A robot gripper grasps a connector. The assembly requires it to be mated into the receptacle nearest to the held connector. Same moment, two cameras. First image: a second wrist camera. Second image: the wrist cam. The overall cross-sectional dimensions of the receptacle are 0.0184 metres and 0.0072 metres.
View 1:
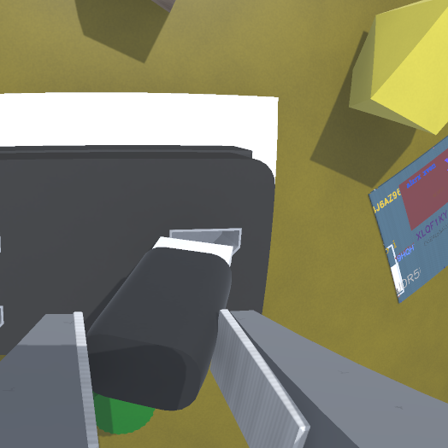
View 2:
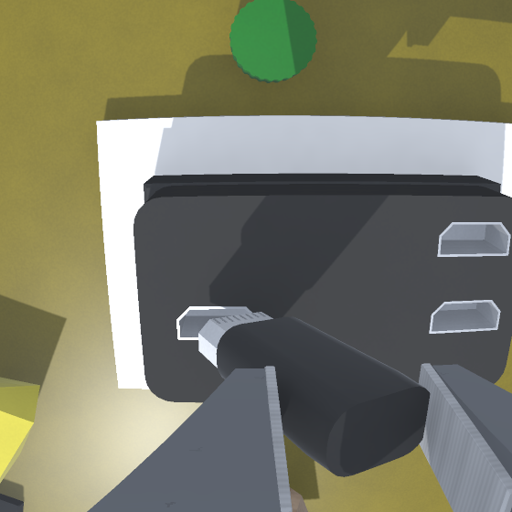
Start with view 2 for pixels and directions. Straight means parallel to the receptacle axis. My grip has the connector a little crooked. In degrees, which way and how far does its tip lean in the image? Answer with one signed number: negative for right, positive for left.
25°
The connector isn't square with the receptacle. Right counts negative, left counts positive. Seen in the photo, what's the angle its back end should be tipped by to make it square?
25°
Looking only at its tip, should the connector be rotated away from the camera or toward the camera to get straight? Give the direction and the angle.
Toward the camera, 7°
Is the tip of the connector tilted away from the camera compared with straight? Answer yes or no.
yes
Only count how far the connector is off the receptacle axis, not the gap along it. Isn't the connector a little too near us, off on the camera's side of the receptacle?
Yes
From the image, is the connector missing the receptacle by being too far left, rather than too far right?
No
